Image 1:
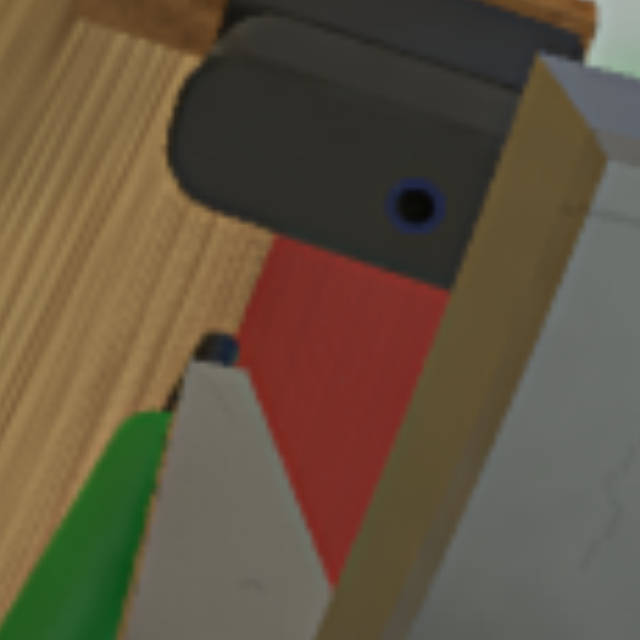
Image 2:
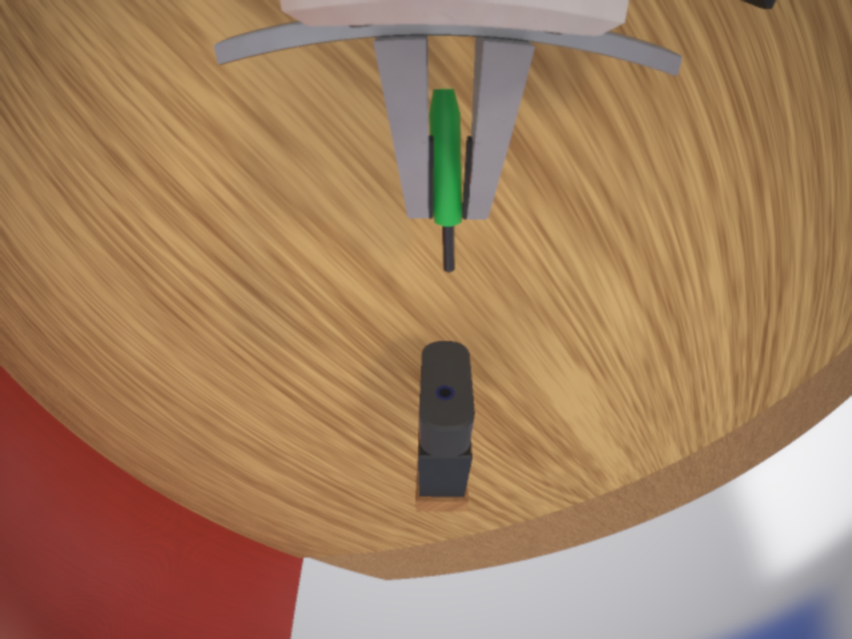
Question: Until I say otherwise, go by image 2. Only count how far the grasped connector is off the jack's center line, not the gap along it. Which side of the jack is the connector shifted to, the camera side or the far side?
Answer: The far side, 13 mm.
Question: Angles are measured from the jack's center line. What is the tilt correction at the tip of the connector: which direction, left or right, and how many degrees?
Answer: Left, 3°
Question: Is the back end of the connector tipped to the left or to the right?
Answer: left
